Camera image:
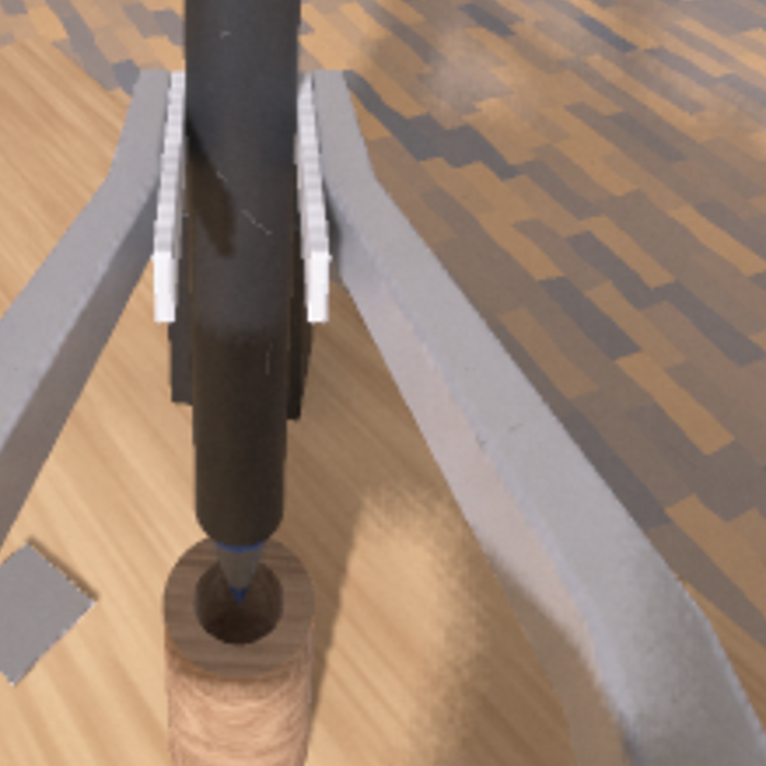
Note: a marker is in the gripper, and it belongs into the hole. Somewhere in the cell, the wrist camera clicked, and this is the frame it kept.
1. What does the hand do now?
It's lined up and straight, so slide it straight in.
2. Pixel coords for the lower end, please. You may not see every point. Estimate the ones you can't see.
[239, 598]
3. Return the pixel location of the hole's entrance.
[238, 599]
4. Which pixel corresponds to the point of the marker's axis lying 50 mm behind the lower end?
[240, 395]
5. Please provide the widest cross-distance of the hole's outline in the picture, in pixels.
91 px
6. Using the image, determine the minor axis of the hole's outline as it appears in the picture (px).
87 px
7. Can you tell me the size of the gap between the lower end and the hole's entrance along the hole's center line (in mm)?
0.2 mm
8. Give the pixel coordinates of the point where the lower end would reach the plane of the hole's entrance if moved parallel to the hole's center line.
[239, 599]
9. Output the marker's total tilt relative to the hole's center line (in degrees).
0°
